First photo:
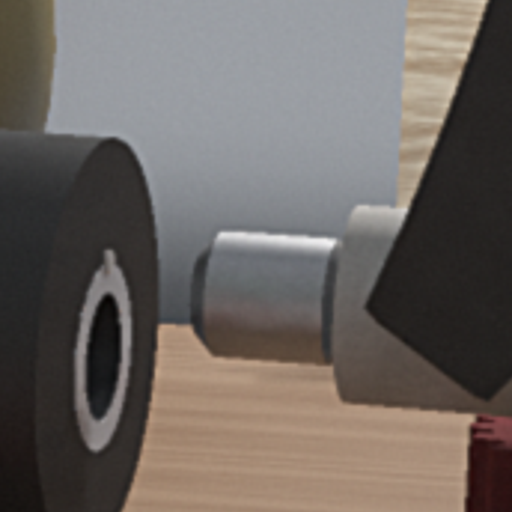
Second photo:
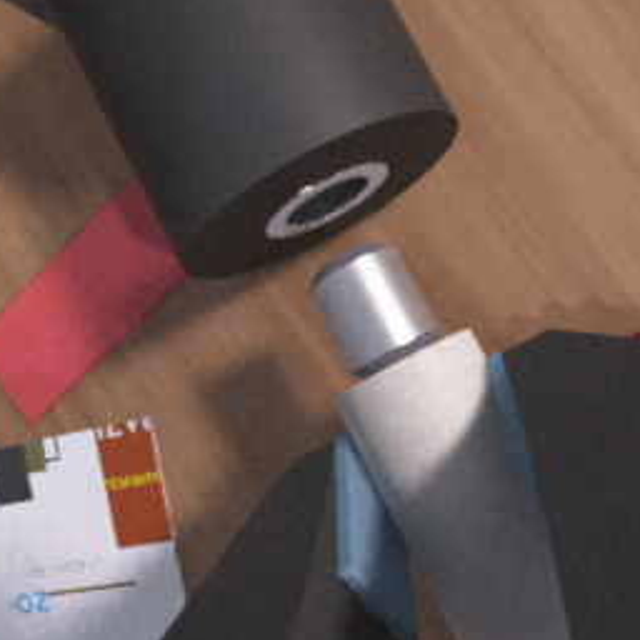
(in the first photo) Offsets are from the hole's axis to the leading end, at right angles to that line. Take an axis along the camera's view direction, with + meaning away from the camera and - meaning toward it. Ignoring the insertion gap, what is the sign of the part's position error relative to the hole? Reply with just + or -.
-

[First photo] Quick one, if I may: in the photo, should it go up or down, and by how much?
Down, 6.5 mm

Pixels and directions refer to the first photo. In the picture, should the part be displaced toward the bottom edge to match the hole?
Yes

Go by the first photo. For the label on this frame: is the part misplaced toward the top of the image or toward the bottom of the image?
Top
